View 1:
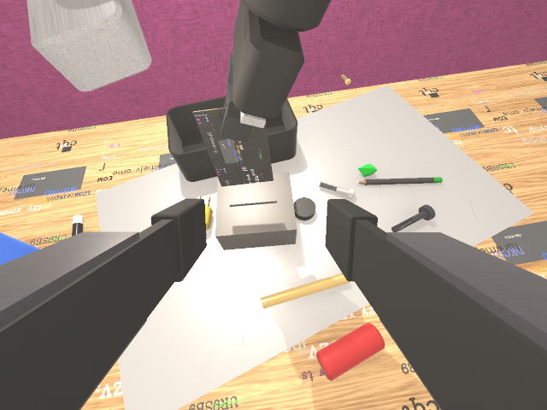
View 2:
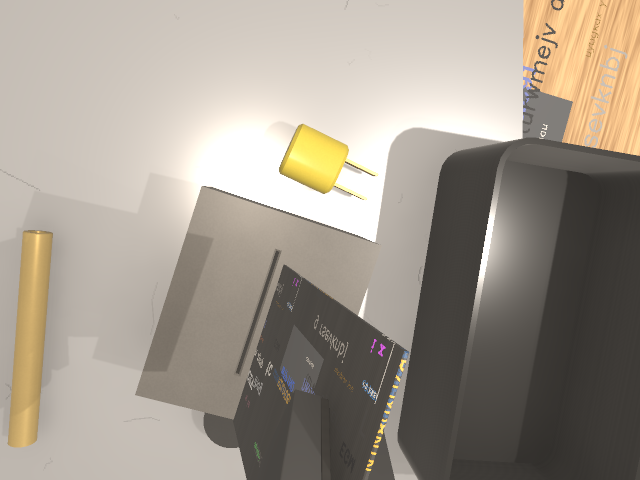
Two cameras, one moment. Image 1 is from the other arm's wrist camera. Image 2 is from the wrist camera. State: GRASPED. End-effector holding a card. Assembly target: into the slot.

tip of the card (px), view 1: [247, 183]
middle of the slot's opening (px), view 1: [253, 203]
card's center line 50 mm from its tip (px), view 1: [237, 144]
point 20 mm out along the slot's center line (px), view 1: [251, 194]
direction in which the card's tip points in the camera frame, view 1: [0.10, 0.61, 0.79]
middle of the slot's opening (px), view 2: [257, 313]
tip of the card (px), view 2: [259, 343]
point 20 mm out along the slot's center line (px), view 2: [257, 327]
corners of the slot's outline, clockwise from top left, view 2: [275, 252], [278, 253], [239, 372], [236, 371]
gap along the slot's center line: 42.1 mm
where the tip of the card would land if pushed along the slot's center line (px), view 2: [258, 310]
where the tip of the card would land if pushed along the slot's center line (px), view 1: [252, 204]
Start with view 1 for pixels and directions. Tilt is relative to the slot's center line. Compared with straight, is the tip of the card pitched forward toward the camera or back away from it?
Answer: The tip is pitched forward toward the camera.
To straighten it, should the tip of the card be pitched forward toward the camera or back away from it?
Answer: The tip should be pitched back away from the camera.
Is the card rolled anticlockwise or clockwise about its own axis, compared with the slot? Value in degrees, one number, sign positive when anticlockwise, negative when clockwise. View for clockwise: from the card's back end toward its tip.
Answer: 0
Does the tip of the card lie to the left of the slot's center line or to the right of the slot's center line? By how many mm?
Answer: left, 1.3 mm
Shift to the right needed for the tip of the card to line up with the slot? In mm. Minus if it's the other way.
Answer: 1.3
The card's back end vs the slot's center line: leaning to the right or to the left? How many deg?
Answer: left, 1°
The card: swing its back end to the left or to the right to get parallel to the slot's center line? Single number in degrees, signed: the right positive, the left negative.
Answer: 1
